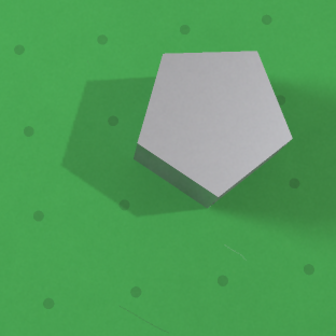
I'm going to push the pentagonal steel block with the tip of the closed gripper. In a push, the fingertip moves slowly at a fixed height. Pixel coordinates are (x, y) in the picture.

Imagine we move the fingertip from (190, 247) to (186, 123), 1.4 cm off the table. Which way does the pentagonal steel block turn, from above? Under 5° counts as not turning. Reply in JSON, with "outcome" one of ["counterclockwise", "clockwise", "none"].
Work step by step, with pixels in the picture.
In the picture, it goes mostly up.
The center of mass is at (208, 125).
The push's line passes left of the center of mass.
Pushing up, left of the center of mass, turns it clockwise.
Answer: {"outcome": "clockwise"}
